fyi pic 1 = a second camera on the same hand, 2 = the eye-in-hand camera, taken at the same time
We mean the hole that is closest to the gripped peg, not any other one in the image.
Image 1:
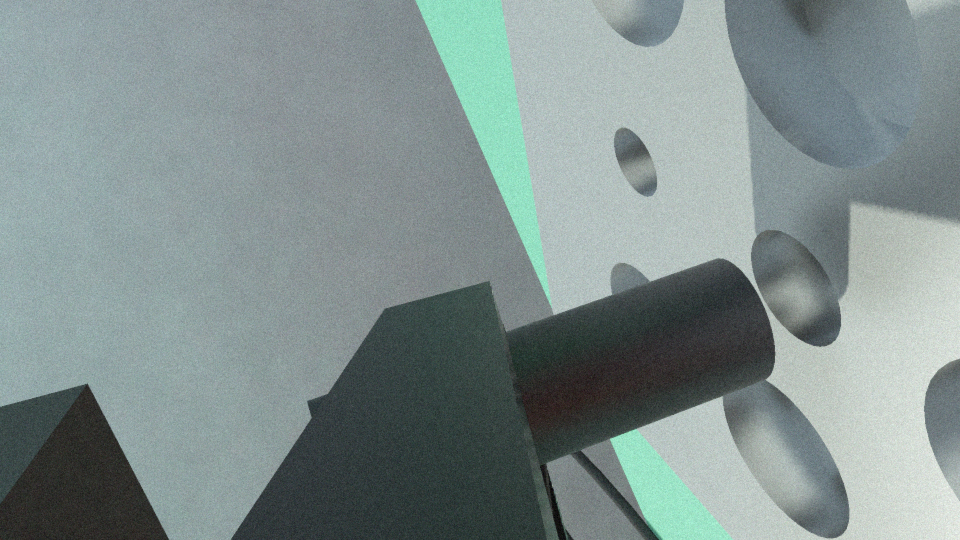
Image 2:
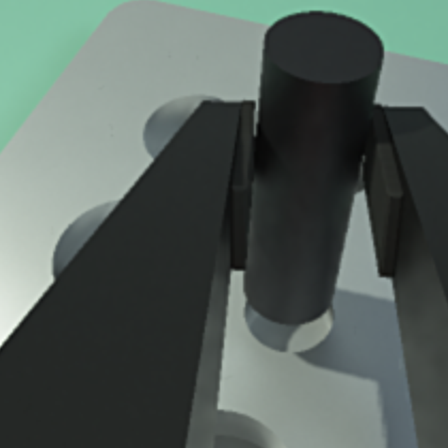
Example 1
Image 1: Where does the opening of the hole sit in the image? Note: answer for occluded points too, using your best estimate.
x=793, y=288
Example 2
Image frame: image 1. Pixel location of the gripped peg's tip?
x=737, y=319
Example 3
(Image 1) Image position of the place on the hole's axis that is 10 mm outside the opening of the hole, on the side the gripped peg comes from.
x=739, y=317
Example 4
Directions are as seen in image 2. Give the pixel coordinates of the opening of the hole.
x=288, y=311
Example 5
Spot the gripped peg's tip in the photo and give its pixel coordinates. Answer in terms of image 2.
x=288, y=286
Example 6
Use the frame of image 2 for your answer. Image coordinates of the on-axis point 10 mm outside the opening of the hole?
x=288, y=287
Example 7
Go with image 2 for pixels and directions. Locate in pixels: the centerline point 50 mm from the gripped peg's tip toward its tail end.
x=315, y=104
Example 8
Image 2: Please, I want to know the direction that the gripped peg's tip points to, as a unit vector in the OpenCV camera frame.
[-0.02, 0.74, 0.67]
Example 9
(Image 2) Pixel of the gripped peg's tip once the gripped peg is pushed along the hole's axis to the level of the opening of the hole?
x=288, y=312
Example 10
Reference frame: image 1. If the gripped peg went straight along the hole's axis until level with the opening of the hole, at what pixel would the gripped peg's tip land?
x=794, y=288
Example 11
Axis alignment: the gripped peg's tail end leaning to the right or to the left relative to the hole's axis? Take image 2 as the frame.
Right
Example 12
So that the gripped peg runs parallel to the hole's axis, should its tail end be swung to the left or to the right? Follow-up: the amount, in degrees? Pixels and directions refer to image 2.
Left, 6 deg
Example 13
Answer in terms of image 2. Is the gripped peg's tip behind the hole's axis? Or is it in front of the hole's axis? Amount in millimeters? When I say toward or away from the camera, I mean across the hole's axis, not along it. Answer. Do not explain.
In front, 0.2 mm
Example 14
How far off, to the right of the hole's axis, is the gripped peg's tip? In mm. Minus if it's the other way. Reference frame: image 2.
0.0
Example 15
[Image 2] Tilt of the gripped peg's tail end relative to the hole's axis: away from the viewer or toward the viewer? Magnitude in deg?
Away, 6 deg
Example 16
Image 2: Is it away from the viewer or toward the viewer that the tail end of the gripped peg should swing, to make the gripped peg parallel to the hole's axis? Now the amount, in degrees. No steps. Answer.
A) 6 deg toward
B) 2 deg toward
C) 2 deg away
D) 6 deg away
A
